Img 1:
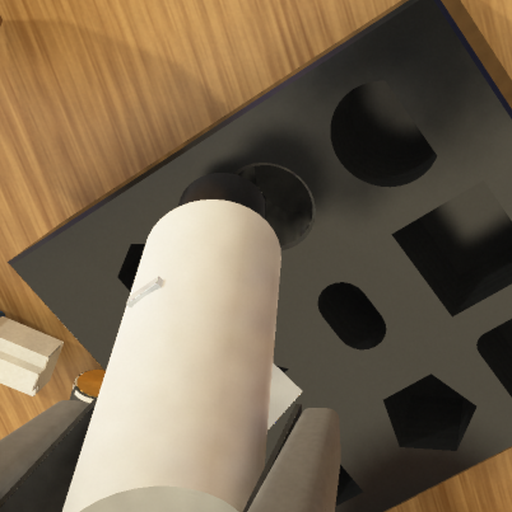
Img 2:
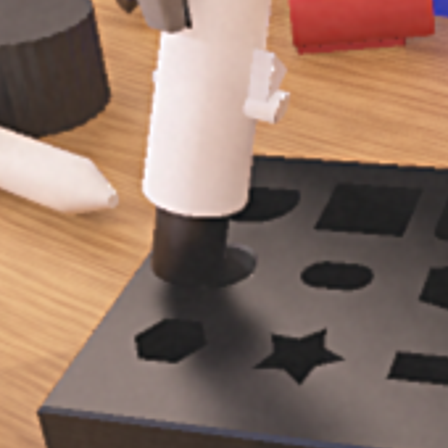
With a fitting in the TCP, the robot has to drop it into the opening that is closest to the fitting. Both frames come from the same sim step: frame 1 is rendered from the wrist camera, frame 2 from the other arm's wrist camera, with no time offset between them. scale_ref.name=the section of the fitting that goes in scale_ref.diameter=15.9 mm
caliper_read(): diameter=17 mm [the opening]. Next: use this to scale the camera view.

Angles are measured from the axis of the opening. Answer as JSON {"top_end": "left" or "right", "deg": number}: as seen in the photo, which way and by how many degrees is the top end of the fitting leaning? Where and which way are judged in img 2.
{"top_end": "right", "deg": 15}
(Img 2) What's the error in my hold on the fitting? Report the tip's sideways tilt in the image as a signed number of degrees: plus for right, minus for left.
-15°
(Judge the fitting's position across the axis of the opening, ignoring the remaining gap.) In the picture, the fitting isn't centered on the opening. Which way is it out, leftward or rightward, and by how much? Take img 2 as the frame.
Leftward, 6.9 mm
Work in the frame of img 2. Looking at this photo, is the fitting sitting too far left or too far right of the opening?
It's sitting too far left.
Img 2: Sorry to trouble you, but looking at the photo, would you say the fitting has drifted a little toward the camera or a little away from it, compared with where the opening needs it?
toward
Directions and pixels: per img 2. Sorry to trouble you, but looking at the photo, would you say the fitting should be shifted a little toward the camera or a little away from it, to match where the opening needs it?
away
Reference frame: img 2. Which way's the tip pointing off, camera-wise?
Toward the camera.
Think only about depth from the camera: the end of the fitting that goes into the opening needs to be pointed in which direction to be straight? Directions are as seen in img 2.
Away from the camera
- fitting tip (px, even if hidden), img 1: (223, 209)
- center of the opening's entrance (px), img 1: (267, 207)
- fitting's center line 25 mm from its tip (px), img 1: (210, 276)
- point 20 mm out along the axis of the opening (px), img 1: (232, 252)
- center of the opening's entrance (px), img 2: (217, 264)
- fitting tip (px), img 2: (186, 269)
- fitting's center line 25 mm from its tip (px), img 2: (198, 166)
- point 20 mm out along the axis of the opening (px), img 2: (204, 187)
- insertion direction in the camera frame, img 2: [0.07, 0.84, 0.54]
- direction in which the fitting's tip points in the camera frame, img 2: [-0.17, 0.88, 0.44]
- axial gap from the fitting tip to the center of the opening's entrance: 2.3 mm
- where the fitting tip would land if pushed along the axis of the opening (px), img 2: (187, 278)
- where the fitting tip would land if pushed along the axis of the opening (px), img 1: (227, 204)
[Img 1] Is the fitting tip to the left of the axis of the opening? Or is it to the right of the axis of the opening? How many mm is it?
7.7 mm left
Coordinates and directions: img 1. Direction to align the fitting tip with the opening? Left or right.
right
